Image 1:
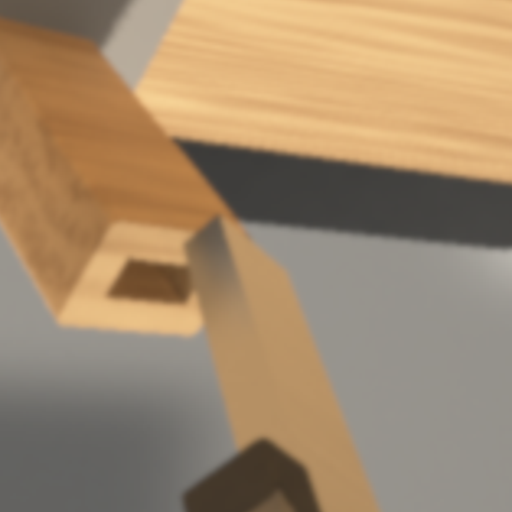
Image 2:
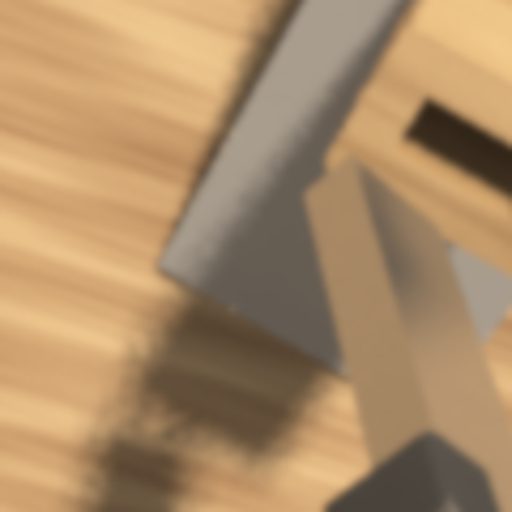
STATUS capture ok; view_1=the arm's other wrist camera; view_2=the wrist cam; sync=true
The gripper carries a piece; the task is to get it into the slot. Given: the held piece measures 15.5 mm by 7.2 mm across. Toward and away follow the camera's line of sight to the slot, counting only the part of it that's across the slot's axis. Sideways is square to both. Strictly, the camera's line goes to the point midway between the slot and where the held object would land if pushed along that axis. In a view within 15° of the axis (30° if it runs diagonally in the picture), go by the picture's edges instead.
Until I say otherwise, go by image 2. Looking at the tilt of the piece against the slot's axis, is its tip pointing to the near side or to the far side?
Near side

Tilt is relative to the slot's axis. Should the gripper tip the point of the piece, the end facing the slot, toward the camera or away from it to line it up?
Away from it

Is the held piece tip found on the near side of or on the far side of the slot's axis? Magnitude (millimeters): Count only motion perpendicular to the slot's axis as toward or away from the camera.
Far side, 8.0 mm

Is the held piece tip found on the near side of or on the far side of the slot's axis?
Far side

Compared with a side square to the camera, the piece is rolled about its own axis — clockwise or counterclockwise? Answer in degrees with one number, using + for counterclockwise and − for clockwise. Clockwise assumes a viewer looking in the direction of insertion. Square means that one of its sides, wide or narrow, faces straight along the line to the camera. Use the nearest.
28

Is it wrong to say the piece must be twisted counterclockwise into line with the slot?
No

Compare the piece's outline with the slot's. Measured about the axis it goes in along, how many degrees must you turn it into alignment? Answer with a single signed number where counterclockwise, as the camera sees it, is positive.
+19 degrees

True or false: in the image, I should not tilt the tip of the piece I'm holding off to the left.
True

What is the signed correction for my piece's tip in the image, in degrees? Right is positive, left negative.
21°
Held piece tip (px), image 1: (234, 256)
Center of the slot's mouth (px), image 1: (157, 282)
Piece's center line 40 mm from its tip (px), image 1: (292, 431)
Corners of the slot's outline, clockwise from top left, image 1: (127, 257), (209, 267), (185, 305), (103, 298)
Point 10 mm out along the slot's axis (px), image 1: (187, 325)
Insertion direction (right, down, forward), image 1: [-0.36, -0.69, 0.63]
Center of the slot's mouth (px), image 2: (470, 159)
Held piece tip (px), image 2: (372, 209)
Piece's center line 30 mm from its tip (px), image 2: (422, 374)
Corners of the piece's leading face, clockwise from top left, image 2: (303, 191), (350, 151), (439, 226), (392, 264)
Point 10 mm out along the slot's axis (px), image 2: (460, 191)
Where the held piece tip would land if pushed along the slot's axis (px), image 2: (378, 195)
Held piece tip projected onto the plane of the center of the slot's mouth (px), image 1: (220, 238)
